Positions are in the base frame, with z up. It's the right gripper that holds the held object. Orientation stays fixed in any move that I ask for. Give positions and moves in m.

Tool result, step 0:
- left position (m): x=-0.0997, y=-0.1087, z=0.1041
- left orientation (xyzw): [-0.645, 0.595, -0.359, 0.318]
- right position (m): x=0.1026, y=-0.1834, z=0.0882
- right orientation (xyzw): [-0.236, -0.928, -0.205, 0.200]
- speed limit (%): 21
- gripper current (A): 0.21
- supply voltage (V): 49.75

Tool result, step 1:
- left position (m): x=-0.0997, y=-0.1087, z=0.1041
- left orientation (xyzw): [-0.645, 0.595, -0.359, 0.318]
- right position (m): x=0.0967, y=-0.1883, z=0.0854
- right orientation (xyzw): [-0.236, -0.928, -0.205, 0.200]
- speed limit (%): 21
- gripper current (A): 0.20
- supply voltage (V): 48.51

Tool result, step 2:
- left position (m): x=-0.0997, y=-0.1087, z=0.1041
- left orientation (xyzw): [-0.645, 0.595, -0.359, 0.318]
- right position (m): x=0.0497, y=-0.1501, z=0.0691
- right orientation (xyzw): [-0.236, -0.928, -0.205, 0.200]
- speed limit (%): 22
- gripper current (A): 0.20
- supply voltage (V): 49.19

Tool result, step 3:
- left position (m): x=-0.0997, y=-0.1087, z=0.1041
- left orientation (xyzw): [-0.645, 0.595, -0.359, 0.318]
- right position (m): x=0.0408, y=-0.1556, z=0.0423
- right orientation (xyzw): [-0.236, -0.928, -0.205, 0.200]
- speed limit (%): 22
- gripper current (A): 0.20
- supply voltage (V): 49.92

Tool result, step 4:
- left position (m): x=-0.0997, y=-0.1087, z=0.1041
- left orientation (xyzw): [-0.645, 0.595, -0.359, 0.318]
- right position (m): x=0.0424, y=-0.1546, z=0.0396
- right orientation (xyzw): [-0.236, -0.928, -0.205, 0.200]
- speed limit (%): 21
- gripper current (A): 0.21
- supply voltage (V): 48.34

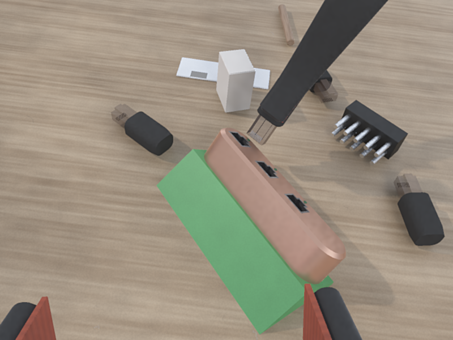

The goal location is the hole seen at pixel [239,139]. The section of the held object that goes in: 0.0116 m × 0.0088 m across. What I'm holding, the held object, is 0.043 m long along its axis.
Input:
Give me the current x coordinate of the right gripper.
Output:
0.0424
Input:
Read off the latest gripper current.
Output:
0.21 A
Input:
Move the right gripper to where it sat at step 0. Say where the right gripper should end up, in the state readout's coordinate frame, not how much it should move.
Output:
x=0.1026, y=-0.1834, z=0.0882
